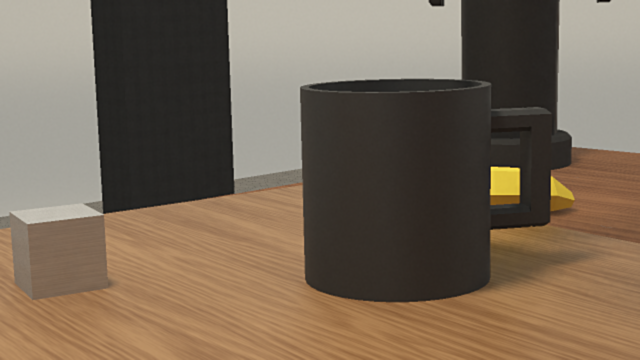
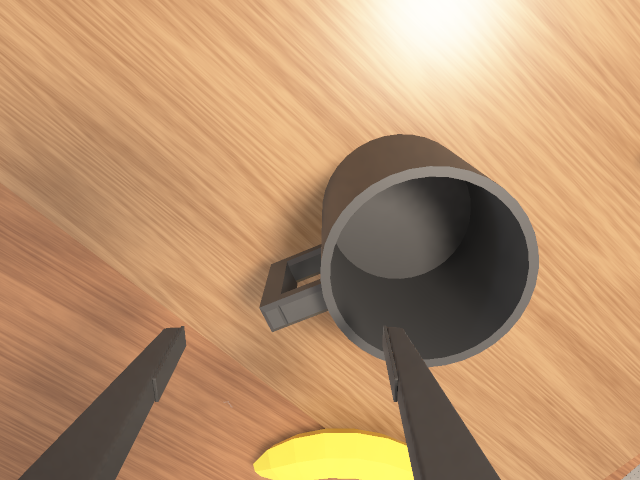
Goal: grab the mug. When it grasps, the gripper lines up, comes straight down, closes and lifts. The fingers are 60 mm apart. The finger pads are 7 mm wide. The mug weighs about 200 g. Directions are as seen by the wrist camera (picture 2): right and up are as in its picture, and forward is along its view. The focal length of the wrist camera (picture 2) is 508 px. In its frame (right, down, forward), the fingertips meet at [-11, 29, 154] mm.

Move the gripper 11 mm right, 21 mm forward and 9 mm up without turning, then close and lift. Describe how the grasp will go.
The fingers miss it, and close on air.

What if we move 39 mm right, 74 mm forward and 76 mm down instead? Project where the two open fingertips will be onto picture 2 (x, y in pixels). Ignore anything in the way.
[315, 473] and [449, 473]

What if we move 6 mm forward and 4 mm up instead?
[189, 319] and [379, 319]
